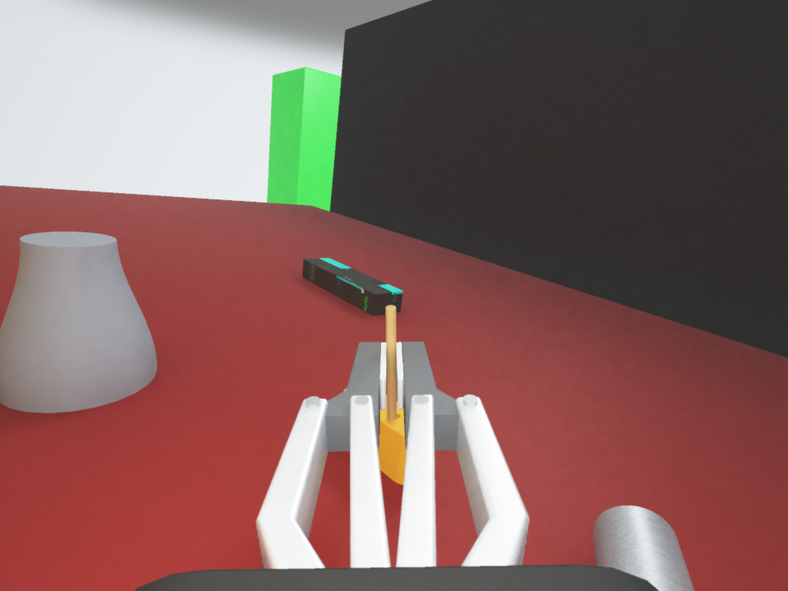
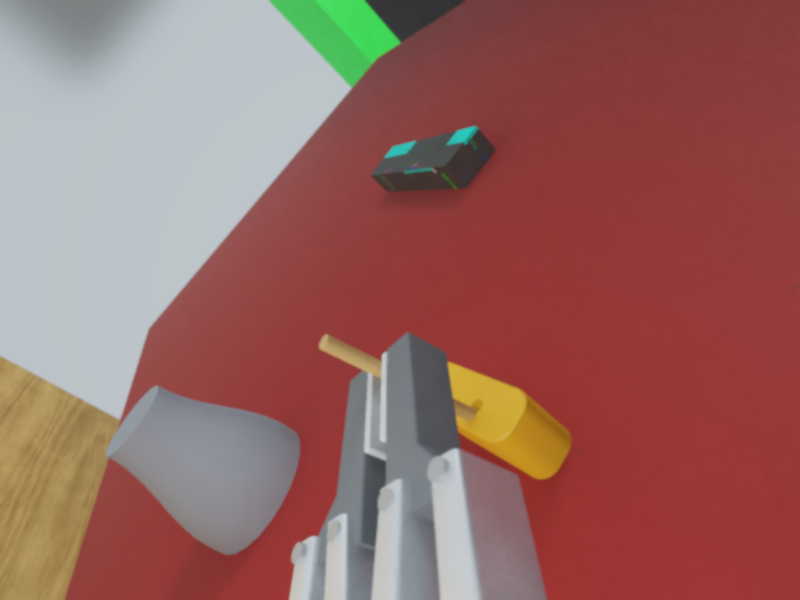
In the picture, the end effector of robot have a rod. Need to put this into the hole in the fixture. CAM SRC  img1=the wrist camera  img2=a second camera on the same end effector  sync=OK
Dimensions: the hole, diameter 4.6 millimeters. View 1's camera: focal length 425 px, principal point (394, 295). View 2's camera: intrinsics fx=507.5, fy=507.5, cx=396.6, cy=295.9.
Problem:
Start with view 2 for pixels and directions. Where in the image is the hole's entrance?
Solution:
(476, 405)
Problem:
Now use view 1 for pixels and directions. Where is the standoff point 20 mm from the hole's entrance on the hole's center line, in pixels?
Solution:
(401, 374)
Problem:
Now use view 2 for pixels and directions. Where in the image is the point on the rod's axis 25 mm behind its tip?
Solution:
(406, 382)
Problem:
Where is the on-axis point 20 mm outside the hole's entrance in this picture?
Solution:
(432, 370)
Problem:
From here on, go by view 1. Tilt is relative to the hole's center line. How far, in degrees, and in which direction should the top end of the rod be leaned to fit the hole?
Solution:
7° to the right
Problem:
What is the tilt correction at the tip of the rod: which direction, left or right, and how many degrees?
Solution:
Left, 7°
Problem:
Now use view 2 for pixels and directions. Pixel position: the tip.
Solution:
(472, 415)
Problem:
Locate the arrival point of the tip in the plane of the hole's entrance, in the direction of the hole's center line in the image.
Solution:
(473, 415)
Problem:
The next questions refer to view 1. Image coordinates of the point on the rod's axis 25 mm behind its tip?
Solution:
(391, 367)
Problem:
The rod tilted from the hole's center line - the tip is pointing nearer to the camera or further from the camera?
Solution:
further
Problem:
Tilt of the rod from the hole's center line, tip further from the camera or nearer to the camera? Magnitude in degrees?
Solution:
further, 6 deg
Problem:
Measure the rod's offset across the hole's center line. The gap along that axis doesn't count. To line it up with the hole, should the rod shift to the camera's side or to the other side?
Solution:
the other side
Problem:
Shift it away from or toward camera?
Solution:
Away
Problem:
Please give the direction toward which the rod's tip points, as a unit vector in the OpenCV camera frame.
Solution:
[0.01, 0.93, 0.37]
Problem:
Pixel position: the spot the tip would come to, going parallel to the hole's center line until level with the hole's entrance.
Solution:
(391, 419)
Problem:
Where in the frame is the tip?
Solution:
(392, 418)
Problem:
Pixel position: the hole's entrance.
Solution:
(395, 415)
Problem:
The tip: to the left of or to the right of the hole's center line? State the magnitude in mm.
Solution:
left, 1 mm
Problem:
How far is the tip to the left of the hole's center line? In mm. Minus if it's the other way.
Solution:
1
